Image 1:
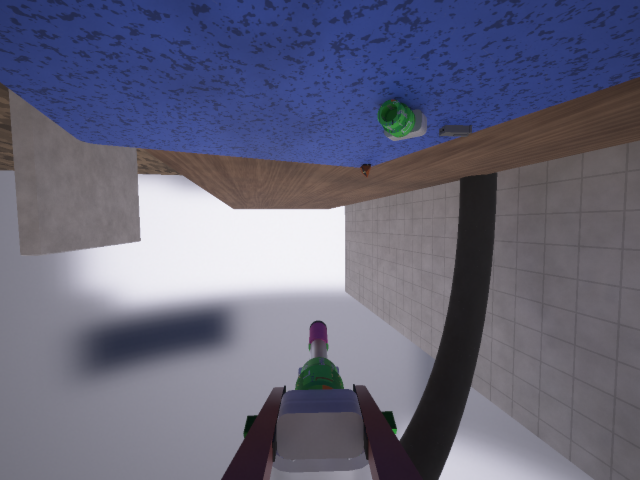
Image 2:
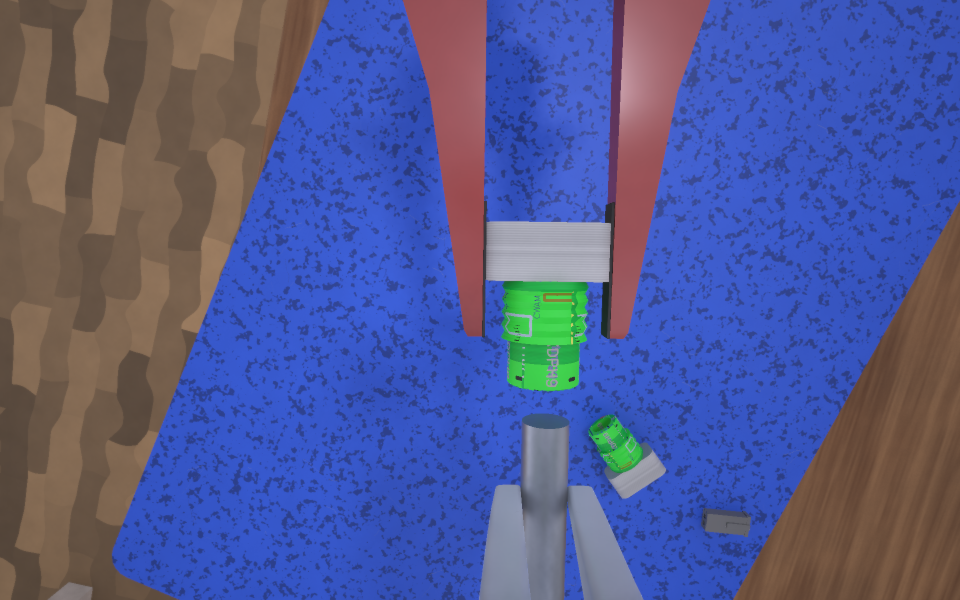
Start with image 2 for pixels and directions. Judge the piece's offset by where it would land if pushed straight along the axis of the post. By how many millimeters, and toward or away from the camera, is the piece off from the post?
10.5 mm away from the camera.

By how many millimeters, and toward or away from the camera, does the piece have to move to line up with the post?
10.5 mm toward the camera.

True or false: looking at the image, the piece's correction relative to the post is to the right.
True

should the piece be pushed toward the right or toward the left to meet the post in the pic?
toward the right

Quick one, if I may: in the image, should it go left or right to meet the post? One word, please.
right
